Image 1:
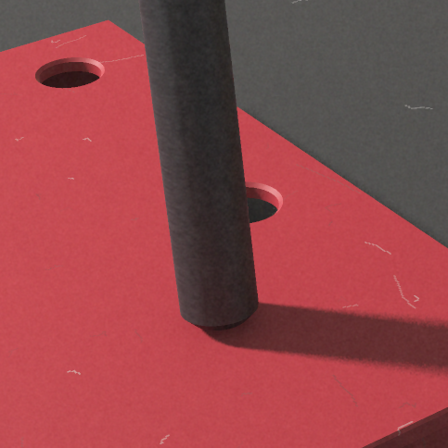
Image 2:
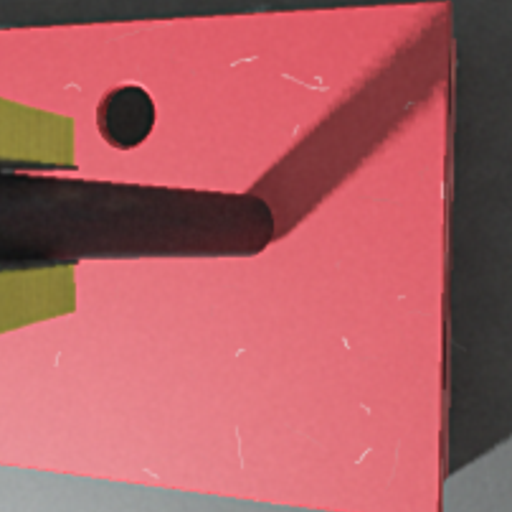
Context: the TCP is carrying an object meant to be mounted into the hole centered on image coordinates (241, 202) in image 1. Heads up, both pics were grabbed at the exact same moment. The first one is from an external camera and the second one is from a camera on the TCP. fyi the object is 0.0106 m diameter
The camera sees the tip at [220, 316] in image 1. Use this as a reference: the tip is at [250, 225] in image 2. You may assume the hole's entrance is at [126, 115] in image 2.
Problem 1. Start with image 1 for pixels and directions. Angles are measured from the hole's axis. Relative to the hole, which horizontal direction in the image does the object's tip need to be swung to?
Left
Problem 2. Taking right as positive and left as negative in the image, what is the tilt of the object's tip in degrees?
3°
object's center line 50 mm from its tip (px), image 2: [57, 218]
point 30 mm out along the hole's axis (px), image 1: [231, 22]
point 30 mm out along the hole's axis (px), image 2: [32, 96]
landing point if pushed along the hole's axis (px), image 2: [251, 225]
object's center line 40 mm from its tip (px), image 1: [185, 34]
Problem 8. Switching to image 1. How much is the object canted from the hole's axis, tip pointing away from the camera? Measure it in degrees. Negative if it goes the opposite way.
-7
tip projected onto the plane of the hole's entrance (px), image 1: [220, 321]
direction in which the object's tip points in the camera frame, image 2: [0.52, 0.03, 0.85]
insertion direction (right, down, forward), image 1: [0.05, 0.87, 0.49]
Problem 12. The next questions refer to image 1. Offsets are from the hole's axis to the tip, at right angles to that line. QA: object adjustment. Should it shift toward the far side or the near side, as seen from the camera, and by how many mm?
Far side, 31 mm
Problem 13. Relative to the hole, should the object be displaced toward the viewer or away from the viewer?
Away from the viewer
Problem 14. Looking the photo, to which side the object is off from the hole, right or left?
Left
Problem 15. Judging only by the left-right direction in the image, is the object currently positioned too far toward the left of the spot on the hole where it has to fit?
Yes
